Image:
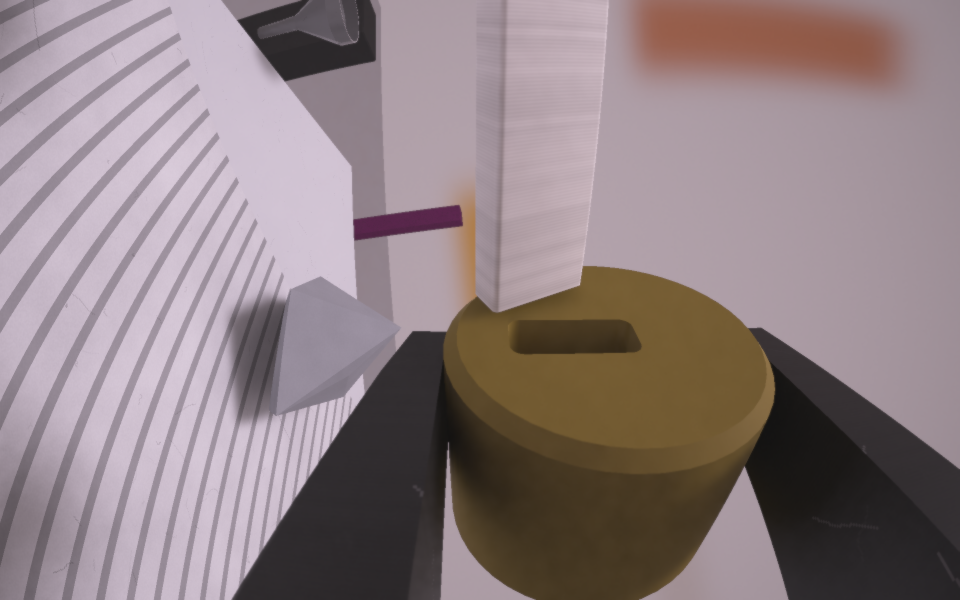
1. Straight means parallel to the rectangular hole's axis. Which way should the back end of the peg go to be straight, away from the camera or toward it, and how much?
Away from the camera, 5 degrees.
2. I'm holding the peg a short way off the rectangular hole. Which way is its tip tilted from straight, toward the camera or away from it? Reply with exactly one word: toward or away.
away
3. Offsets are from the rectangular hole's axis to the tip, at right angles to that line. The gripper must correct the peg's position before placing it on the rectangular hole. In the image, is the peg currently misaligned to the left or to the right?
To the left
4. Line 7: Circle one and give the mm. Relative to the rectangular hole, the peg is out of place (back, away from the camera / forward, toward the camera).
Back, away from the camera, 7.6 mm
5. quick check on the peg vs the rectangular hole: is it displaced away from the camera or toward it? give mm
away from the camera, 7.6 mm
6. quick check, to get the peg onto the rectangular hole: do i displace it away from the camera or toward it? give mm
toward the camera, 7.6 mm
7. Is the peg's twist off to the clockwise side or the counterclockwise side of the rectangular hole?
counterclockwise
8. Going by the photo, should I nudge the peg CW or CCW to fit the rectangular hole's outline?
Nudge it 29° CW.
